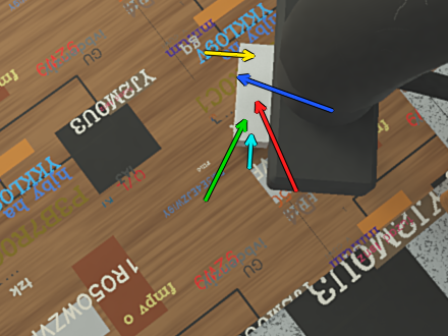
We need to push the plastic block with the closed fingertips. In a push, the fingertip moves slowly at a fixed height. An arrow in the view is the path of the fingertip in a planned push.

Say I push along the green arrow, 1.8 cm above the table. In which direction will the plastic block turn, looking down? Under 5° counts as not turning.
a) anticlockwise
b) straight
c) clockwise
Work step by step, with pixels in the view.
The push goes from (205, 199) to (244, 121).
In the view, it goes mostly up.
The center of mass is at (253, 95).
The push's line passes through the center of mass.
Pushing up, through the center of mass, slides it with almost no turn.
Answer: b
